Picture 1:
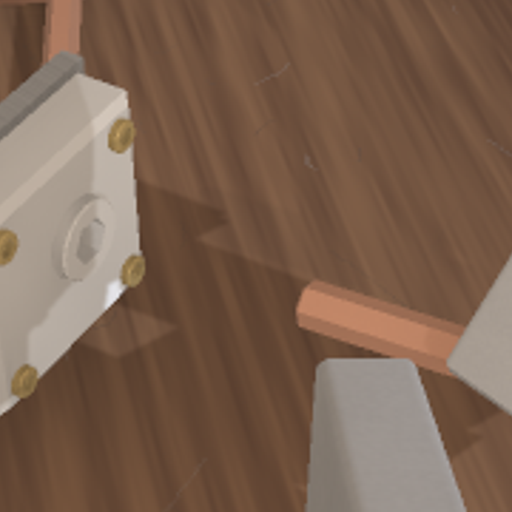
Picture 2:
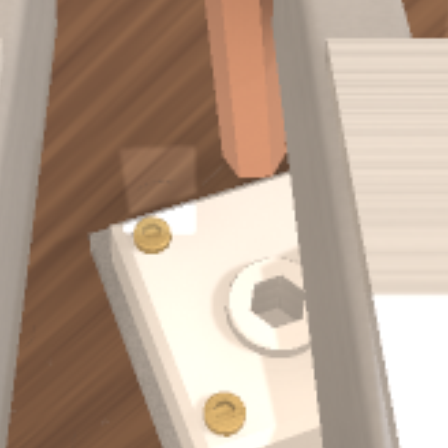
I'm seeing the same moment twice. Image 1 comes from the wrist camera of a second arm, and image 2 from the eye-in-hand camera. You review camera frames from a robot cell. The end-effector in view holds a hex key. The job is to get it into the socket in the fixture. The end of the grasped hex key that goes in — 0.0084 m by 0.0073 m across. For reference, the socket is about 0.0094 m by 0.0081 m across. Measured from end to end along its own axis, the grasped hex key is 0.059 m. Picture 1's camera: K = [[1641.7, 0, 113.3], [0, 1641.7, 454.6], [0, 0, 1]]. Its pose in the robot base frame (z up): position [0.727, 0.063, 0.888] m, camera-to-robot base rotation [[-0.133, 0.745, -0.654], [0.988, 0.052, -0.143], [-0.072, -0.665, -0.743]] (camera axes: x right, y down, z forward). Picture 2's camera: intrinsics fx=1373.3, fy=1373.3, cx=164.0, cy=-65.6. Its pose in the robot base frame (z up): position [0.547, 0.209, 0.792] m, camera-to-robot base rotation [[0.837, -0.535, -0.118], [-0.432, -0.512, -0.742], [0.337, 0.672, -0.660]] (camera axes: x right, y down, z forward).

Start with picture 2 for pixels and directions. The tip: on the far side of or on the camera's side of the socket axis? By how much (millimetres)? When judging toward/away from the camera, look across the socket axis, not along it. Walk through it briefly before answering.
Picture 2: tip at (254, 155), socket at (278, 301)
Picture 1: tip at (304, 302), socket at (91, 241)
Let g be the gap along the axis, d the offset away from picture 2's camera, and s the offset to the right in picture 2
s ≈ -5.3 mm
In picture 2 it looks 18.0 mm out along the axis: 0.5 g + 0.87 d + 0.02 s = 18.0
In picture 1 it looks 37.6 mm out along the axis: 0.87 g + 0.17 d - 0.45 s = 37.6
Solving: g = 41.0 mm, d = -2.8 mm
=> 2.8 mm to the camera's side
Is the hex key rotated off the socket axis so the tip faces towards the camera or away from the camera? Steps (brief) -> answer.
Tip at (254, 155)
30 mm back along its center line: (242, 11)
If it were straight, that would be at (266, 5)
The difference has a component of 7.7 px towards the camera
At about 6.42 px/mm, that's 7.7 / 6.42 = 1.2 mm
Its back end leans asin(1.2 / 30) = 2° that way, so its tip points away from the camera
=> away
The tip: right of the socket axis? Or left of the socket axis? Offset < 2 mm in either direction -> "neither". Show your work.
Tip at (254, 155), socket at (278, 301)
Gap along the axis ≈ 40.7 mm
Pushed straight in, it lands at (242, 311)
Its miss has a component of 34.8 px left
Scale that way ≈ 6.53 px/mm
Offset = 34.8 / 6.53 = 5.3 mm
=> left
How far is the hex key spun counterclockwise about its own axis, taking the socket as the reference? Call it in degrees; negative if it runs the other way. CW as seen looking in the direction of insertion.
-20
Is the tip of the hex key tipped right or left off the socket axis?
right
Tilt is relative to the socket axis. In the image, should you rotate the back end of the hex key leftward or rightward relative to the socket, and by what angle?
Rightward, 5°
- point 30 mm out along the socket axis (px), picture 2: (290, 190)
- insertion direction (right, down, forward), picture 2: [0.00, 0.70, 0.71]
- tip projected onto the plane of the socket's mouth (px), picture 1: (109, 224)
